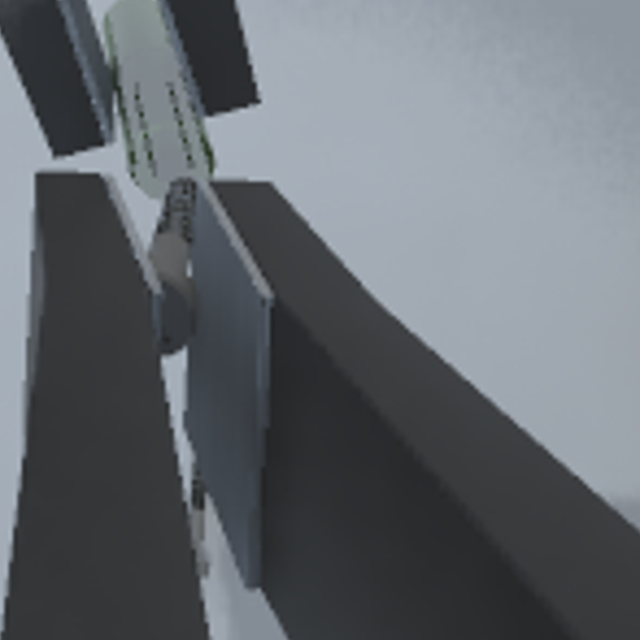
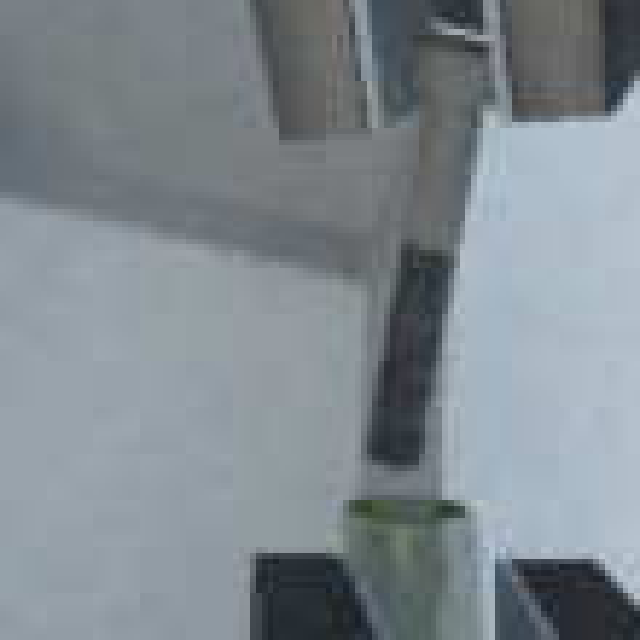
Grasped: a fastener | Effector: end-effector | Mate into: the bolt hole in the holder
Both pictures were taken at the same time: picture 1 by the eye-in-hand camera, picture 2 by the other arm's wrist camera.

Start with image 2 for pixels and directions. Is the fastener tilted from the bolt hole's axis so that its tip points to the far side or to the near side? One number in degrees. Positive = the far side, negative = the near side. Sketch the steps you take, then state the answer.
If it were straight, the fastener would be seen about 80° from end-on
It's seen about 71° from end-on
Its tail end leans 80 - 71 = 9° to the near side, so its tip points to the far side
Answer: 9

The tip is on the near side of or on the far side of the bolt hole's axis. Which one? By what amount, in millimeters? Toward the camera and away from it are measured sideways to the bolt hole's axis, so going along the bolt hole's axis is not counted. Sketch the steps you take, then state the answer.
Image 2: tip at (390, 460), bolt hole at (408, 508)
Image 1: tip at (187, 195), bolt hole at (171, 164)
Let g be the gap along the axis, d the offset away from image 2's camera, and s the offset to the right in image 2
s ≈ -1.1 mm
In image 2 it looks 3.0 mm out along the axis: 0.98 g + 0.19 d = 3.0
In image 1 it looks 3.2 mm out along the axis: 0.46 g + 0.88 d - 0.08 s = 3.2
Solving: g = 2.6 mm, d = 2.2 mm
Answer: far side, 2.2 mm

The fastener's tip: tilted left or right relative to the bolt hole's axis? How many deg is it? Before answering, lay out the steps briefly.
Tip at (390, 460)
20 mm back along its center line: (443, 174)
If it were straight, that would be at (380, 161)
The difference has a component of 61.6 px right
At about 14.82 px/mm, that's 61.6 / 14.82 = 4.2 mm
Its tail end leans asin(4.2 / 20) = 12° that way, so its tip points left
Answer: left, 12 degrees
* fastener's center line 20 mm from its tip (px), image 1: (164, 273)
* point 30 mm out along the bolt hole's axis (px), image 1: (212, 332)
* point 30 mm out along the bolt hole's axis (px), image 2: (392, 54)
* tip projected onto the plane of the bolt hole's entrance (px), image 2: (392, 501)
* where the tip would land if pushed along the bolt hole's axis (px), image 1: (184, 182)
